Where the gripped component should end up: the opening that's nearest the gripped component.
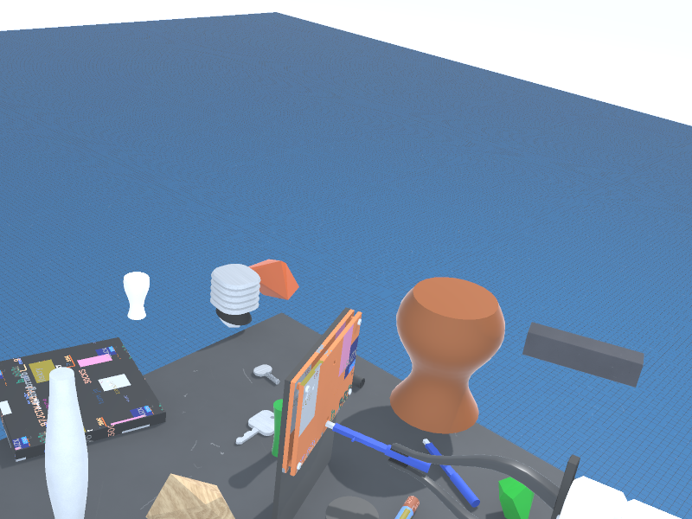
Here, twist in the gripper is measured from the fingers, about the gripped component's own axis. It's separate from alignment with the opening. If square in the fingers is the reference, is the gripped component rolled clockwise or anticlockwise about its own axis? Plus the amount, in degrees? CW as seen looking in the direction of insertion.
Hard to tell from this view: probably between 38.0 degrees clockwise and 48.0 degrees anticlockwise. I'd look again from closer, or from another side.

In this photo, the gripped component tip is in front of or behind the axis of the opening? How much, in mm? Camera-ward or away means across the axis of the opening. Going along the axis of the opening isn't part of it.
Can't tell exactly from this view: somewhere between 10.0 mm in front and 3.0 mm behind. I'd look again from closer, or from another side.

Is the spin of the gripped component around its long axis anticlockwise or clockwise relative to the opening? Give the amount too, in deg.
Hard to tell from this view: probably between 37.0 degrees clockwise and 49.0 degrees anticlockwise. I'd look again from closer, or from another side.

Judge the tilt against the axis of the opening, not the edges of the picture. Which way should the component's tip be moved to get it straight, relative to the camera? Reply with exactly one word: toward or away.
away

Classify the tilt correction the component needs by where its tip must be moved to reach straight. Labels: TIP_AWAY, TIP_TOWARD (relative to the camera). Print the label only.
TIP_AWAY

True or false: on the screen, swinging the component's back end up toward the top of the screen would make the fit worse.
False

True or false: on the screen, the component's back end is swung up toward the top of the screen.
False

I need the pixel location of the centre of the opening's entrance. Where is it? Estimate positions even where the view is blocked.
(327, 418)

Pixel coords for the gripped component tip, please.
(326, 423)

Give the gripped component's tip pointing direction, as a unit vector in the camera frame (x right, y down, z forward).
[-0.91, -0.35, 0.23]

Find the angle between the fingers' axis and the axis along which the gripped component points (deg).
11.0

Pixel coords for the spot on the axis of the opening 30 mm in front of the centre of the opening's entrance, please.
(364, 431)

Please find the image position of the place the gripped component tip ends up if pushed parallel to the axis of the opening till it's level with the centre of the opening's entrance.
(326, 423)

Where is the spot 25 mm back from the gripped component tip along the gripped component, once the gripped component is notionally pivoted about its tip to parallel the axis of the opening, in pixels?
(357, 433)

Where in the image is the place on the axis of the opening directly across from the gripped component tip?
(328, 419)
